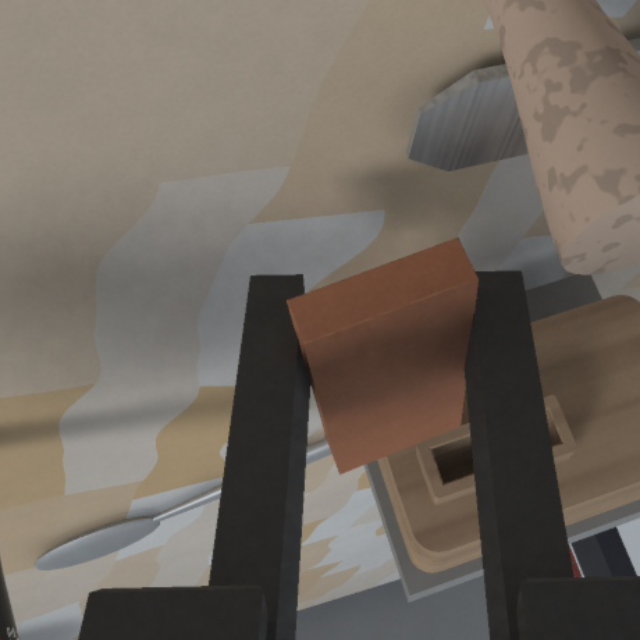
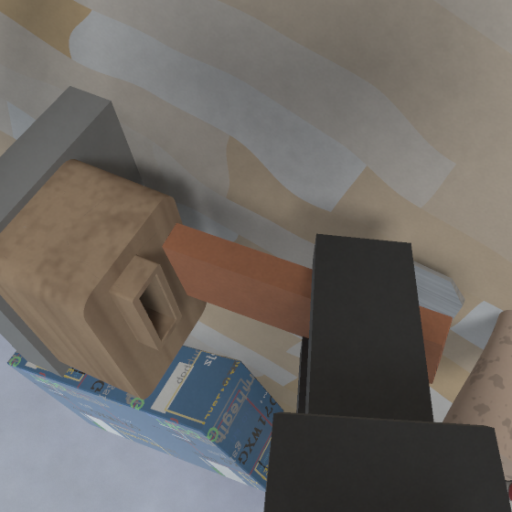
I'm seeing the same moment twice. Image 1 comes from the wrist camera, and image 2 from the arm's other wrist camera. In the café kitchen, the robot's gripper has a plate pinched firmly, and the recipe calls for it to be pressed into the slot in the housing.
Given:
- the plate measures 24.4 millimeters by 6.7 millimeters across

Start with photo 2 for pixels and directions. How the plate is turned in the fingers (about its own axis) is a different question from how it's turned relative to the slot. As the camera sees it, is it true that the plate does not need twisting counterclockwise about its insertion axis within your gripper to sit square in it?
Yes

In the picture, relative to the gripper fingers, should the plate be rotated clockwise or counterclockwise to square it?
It should be rotated clockwise.

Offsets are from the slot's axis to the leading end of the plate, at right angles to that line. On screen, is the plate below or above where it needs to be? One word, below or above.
above

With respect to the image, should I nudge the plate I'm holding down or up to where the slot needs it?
down

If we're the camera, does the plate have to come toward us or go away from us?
away from us

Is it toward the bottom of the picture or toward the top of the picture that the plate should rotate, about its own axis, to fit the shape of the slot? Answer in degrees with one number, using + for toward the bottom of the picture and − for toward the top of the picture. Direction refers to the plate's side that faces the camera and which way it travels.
-3

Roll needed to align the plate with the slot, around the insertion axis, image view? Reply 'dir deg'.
cw 3
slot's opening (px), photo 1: (496, 445)
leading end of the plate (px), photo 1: (394, 434)
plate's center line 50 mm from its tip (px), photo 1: (386, 333)
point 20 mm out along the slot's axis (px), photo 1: (508, 417)
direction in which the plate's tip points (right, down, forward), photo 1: [0.01, 0.48, 0.88]
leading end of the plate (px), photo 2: (181, 260)
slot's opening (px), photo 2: (159, 309)
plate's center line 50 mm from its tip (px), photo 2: (376, 329)
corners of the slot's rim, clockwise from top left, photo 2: (156, 275), (176, 319), (162, 340), (140, 298)
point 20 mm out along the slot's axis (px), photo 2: (226, 338)
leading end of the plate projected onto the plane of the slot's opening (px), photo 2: (157, 251)
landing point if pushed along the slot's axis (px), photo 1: (393, 443)

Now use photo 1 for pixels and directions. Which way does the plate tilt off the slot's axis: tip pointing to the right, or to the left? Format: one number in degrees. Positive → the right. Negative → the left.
2

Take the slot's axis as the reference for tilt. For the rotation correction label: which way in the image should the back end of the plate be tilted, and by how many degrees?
Right, 2°

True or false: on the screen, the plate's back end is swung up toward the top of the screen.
True
